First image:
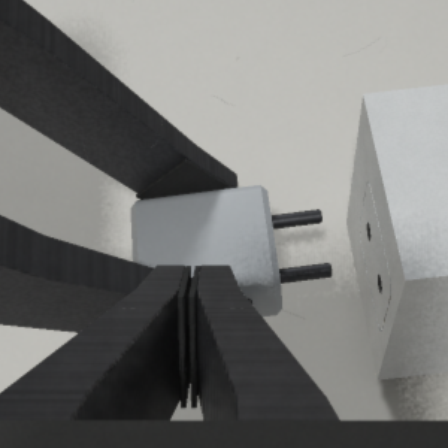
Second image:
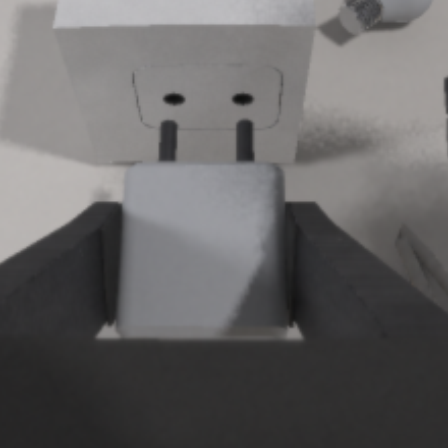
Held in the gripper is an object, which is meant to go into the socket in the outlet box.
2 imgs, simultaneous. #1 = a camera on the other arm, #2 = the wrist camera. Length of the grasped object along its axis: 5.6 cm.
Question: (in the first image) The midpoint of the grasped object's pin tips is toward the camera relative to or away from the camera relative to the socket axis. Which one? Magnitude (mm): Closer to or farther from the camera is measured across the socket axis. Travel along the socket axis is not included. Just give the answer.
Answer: 11.1 mm toward
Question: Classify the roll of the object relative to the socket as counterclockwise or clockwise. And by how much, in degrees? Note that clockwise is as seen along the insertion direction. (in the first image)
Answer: 1 deg counterclockwise
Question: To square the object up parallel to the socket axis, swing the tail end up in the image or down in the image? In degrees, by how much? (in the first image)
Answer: 1 deg up
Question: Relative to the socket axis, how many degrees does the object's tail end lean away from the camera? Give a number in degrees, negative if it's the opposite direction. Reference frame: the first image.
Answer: 1
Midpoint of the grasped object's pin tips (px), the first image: (326, 242)
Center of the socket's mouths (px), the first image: (374, 257)
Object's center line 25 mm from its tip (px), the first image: (242, 253)
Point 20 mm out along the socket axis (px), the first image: (310, 264)
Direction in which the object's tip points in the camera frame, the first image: [0.99, -0.12, -0.02]
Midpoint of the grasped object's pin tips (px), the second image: (207, 122)
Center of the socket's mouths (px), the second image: (208, 99)
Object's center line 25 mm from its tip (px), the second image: (204, 214)
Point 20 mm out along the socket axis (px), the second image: (206, 162)
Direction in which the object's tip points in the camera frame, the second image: [0.00, -0.94, 0.35]
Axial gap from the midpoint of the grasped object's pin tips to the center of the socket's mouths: 15.6 mm
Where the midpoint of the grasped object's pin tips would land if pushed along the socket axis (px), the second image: (208, 72)
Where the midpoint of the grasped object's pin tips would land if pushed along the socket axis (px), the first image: (378, 236)
